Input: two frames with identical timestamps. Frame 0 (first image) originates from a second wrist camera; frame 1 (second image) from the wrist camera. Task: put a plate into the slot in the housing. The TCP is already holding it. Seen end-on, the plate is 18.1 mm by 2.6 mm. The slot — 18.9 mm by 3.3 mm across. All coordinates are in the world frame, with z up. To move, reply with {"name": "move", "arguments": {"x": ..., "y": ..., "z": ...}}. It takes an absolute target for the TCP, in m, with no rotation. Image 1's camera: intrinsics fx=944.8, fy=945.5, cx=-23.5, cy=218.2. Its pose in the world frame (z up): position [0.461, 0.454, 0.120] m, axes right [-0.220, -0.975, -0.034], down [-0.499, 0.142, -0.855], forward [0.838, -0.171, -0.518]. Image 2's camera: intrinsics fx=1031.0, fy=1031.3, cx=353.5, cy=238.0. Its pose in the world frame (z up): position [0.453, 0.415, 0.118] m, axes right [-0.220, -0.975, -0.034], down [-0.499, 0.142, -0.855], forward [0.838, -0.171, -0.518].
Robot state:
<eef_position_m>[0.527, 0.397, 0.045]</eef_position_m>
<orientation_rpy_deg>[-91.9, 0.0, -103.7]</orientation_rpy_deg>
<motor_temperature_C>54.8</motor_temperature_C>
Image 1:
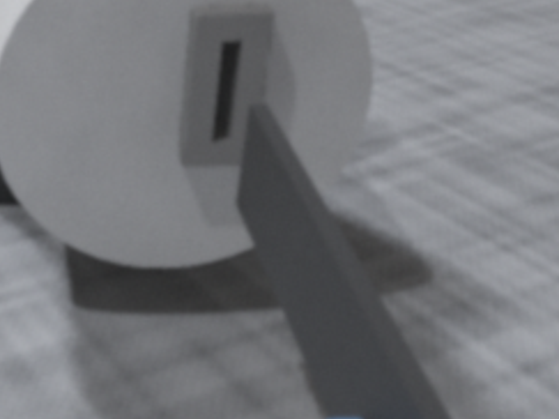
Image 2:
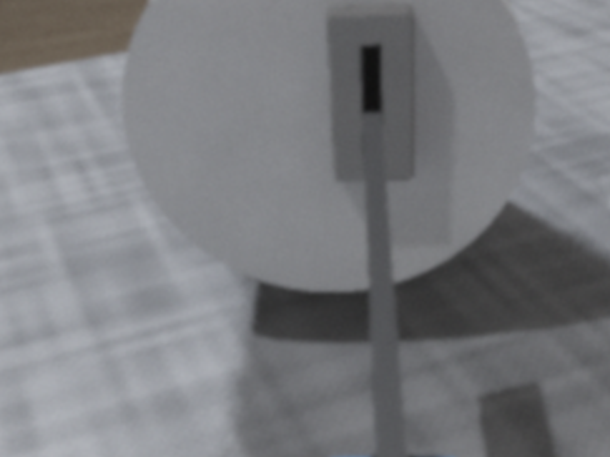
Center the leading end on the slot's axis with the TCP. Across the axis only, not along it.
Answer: {"name": "move", "arguments": {"x": 0.527, "y": 0.397, "z": 0.047}}
